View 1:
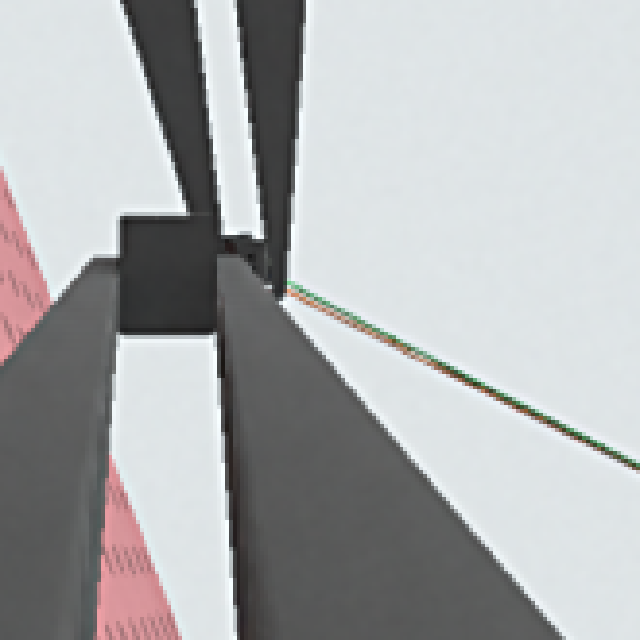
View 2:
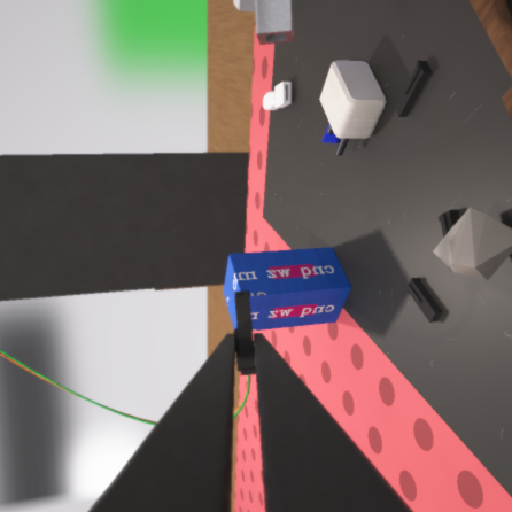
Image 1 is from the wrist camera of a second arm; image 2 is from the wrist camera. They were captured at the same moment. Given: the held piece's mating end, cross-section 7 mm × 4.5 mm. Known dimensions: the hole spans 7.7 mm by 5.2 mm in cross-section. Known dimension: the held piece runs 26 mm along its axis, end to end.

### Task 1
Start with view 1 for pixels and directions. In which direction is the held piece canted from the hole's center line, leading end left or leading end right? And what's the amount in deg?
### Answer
right, 2 deg

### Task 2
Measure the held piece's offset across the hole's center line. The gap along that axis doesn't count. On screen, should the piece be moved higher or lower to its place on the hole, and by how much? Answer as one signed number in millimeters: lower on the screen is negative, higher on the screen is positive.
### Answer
+1.2 mm

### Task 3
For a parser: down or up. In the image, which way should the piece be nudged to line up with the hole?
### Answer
up

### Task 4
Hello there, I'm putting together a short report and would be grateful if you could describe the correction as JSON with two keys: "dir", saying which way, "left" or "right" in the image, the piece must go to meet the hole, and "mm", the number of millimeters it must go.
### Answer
{"dir": "left", "mm": 12.7}

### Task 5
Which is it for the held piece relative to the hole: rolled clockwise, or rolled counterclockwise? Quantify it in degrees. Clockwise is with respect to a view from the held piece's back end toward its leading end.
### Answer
clockwise, 6 deg

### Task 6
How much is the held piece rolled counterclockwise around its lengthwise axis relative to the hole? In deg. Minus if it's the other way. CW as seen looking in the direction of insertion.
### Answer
-6
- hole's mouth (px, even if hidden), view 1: x=167, y=268
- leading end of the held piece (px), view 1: x=252, y=263
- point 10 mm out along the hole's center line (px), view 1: x=167, y=266
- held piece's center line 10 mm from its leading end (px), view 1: x=246, y=262
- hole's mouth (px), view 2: x=275, y=38
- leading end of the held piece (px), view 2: x=241, y=293
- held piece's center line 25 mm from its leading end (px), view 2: x=248, y=367
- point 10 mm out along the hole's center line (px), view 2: x=276, y=80
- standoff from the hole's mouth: 67.9 mm
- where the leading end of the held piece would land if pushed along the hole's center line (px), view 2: x=228, y=43
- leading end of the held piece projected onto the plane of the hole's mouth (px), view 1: x=283, y=279

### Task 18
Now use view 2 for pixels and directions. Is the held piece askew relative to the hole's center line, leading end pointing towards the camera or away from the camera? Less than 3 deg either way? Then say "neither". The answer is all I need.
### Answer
neither

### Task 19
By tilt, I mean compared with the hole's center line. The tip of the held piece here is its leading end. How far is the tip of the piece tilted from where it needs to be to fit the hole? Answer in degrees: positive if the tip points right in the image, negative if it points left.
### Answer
-2°

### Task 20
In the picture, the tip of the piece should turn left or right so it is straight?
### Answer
right
